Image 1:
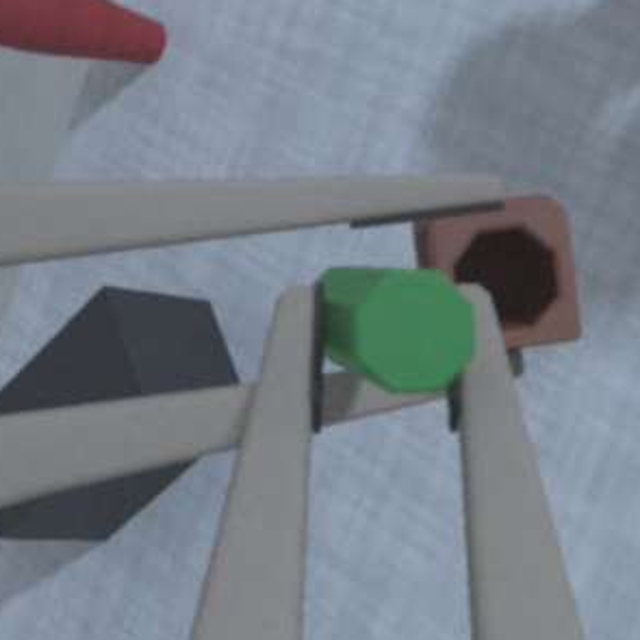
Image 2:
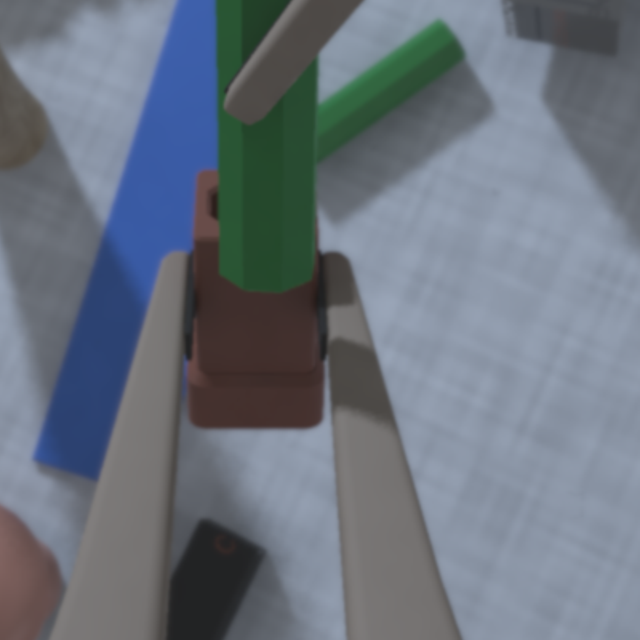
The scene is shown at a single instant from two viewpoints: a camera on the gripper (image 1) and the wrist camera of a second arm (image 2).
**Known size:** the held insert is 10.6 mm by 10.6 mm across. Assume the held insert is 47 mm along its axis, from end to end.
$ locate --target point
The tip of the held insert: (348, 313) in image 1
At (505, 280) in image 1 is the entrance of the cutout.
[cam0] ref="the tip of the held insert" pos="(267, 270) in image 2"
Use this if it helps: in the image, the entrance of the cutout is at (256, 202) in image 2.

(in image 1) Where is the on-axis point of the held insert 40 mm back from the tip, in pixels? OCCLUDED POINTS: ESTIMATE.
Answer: (402, 328)

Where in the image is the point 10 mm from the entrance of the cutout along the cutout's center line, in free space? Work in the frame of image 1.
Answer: (512, 283)

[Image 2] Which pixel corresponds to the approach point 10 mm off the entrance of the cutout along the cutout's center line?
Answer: (256, 135)

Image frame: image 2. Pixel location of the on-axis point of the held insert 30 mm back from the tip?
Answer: (268, 24)

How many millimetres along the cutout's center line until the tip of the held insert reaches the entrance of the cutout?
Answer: 3.0 mm

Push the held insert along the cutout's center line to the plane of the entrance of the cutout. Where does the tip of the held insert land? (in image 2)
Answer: (267, 290)

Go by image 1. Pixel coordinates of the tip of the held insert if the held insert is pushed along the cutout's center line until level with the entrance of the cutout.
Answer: (349, 312)

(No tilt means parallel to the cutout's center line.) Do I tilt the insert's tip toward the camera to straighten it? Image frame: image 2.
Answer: No.

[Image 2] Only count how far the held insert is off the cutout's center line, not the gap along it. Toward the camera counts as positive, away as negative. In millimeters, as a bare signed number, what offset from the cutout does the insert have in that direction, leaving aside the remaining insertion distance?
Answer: 18.0

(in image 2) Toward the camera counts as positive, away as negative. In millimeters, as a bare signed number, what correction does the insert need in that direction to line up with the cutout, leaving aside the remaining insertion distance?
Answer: -18.0

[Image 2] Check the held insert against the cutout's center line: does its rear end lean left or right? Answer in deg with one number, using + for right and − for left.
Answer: -0.1

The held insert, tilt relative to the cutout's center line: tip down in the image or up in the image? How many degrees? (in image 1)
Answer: down, 1.0 degrees
